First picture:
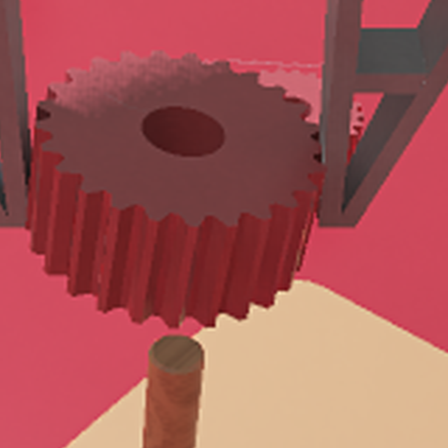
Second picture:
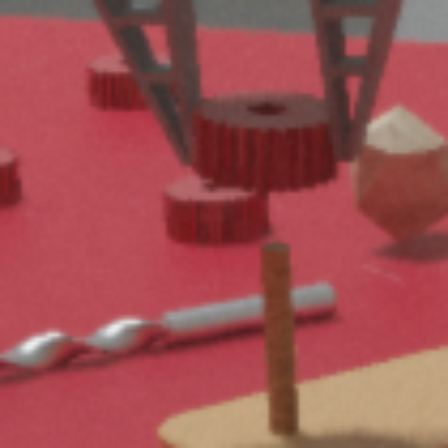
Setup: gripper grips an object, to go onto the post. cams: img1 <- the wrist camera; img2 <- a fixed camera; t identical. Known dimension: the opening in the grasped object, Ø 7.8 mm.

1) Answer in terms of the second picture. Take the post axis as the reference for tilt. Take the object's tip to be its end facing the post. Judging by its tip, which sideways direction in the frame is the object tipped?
Left

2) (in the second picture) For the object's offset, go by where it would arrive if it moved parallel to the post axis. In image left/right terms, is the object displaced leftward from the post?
Yes

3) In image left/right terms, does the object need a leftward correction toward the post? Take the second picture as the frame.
No

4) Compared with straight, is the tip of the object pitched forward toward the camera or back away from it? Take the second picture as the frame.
The tip is pitched back away from the camera.

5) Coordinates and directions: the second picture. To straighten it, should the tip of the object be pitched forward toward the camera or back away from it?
The tip should be pitched forward toward the camera.

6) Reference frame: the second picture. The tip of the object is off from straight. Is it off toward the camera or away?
away

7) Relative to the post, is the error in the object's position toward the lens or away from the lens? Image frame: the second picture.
Away from the lens

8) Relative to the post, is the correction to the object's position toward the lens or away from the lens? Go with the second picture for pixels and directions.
Toward the lens

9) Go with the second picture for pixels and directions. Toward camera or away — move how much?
3 mm toward the camera.
